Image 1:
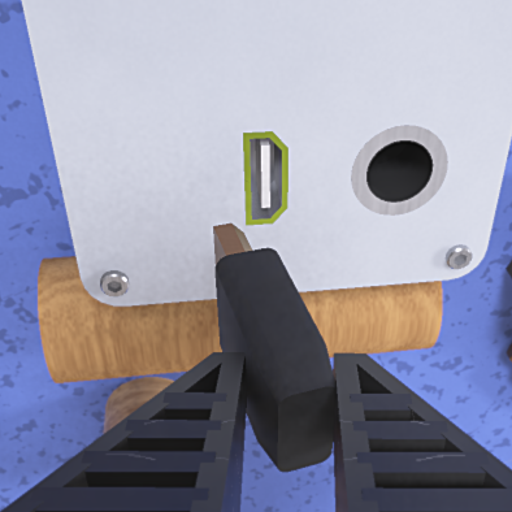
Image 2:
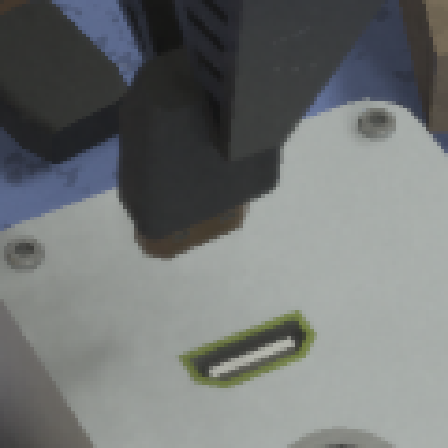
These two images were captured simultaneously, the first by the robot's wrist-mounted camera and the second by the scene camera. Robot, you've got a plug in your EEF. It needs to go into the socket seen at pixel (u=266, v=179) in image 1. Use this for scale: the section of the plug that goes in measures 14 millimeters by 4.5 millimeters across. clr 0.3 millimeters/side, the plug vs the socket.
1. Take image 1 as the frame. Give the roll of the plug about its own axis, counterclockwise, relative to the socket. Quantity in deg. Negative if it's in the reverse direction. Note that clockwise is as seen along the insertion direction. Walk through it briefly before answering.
Across its tip, its midline runs from [215, 264] to [244, 258]
Matched to the socket, that would run from [215, 264] to [244, 258]
So it's rolled about 0°
Answer: 0
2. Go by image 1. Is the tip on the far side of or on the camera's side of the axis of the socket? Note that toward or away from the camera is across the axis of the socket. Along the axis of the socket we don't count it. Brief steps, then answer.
Image 1: tip at [229, 261], socket at [266, 179]
Image 2: tip at [195, 230], socket at [252, 352]
Let g be the gap along the axis, d the offset away from image 1's camera, and s the offset to the right in image 1
s ≈ -8.1 mm
In image 1 it looks 10.0 mm out along the axis: 0.49 g + 0.87 d + 0.06 s = 10.0
In image 2 it looks 14.0 mm out along the axis: 0.65 g - 0.48 d - 0.59 s = 14.0
Solving: g = 16.3 mm, d = 2.9 mm
Answer: far side
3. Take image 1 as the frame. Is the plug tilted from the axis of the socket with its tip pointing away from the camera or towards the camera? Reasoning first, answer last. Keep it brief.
If it were straight, the plug would be seen about 35° from end-on
It's seen about 41° from end-on
Its tail end leans 41 - 35 = 6° away from the camera, so its tip points towards the camera
Answer: towards
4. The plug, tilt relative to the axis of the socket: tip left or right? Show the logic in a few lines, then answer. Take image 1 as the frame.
Tip at [229, 261]
30 mm back along its center line: [296, 409]
If it were straight, that would be at [252, 405]
The difference has a component of 41.7 px right
At about 8.37 px/mm, that's 41.7 / 8.37 = 5.0 mm
Its tail end leans asin(5.0 / 30) = 10° that way, so its tip points left
Answer: left
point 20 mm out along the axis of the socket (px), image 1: [284, 248]
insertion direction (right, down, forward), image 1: [-0.17, -0.65, 0.74]
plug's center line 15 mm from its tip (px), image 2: [200, 160]
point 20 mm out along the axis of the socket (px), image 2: [257, 240]
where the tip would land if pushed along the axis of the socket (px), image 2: [193, 321]
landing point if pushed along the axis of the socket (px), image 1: [220, 204]
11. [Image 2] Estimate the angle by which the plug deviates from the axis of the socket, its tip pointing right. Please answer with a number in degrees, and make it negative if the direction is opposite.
-2
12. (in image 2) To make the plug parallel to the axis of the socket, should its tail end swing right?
no
